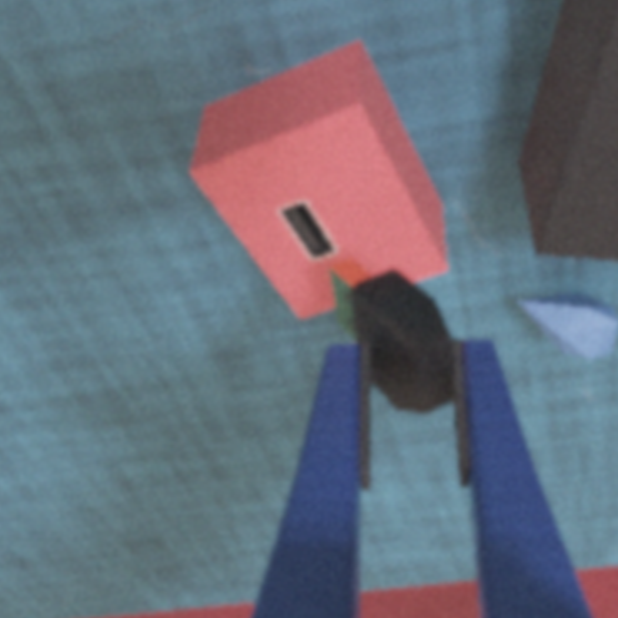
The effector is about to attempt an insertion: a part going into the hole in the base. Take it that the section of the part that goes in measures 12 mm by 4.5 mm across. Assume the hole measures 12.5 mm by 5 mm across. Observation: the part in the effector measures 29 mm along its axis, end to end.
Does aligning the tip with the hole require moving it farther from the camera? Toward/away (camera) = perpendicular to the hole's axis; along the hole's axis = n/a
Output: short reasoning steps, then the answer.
Tip at [344, 290], hole at [308, 231]
Gap along the axis ≈ 11.5 mm
Pushed straight in, it lands at [345, 246]
Its miss has a component of 12.5 px farther from the camera
Scale that way ≈ 4.3 px/mm
Offset = 12.5 / 4.3 = 2.9 mm
Answer: No
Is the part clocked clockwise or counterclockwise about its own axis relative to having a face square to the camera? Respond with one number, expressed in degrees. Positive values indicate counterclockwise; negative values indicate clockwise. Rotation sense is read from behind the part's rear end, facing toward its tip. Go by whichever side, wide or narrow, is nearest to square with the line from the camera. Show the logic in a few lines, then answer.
Across its tip, its midline runs from [332, 295] to [355, 286]
Square to the camera, that would run from [335, 300] to [353, 281]
So it's rolled about 32° clockwise
Answer: -32
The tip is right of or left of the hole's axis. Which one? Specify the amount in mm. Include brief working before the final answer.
Tip at [344, 290], hole at [308, 231]
Gap along the axis ≈ 11.5 mm
Pushed straight in, it lands at [345, 246]
Its miss has a component of 37.8 px right
Scale that way ≈ 5.62 px/mm
Offset = 37.8 / 5.62 = 6.7 mm
Answer: 6.7 mm right
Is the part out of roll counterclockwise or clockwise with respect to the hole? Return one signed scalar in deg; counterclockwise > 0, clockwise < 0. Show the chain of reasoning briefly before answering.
Across its tip, its midline runs from [332, 295] to [355, 286]
Matched to the hole, that would run from [334, 299] to [354, 282]
So it's rolled about 22° clockwise
Answer: -22
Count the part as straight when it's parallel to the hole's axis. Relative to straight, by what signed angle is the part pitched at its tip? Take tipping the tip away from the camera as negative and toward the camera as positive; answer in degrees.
-17°
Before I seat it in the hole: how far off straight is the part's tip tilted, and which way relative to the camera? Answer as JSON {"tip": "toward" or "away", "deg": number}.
{"tip": "away", "deg": 17}
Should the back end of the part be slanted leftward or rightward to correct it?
It should be slanted leftward.
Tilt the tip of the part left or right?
Right
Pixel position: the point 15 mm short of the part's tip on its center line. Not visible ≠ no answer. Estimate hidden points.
[388, 331]
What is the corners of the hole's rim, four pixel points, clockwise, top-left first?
[278, 210], [304, 200], [337, 251], [312, 259]
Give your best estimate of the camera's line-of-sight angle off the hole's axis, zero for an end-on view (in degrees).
40
